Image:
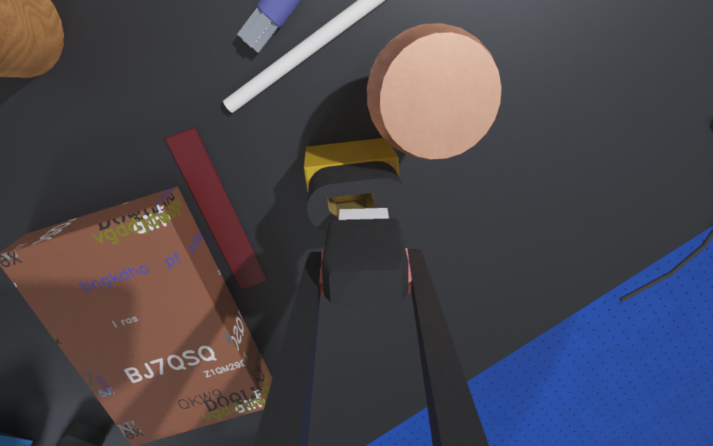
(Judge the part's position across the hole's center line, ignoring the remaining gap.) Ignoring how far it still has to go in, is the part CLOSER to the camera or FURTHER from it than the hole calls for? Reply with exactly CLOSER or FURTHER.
FURTHER
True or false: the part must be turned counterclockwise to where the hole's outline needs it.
True
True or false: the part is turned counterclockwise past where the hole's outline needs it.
False
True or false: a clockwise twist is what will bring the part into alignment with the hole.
False
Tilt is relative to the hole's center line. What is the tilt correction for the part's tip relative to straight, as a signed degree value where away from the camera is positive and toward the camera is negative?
-3°
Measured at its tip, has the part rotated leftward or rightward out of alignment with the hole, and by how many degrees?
Rightward, 4°
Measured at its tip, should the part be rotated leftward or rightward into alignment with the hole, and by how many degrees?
Leftward, 4°
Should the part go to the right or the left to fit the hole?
It should go to the left.
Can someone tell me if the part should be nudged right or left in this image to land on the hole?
It should be nudged left.
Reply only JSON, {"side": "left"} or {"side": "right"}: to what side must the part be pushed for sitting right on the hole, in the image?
{"side": "left"}
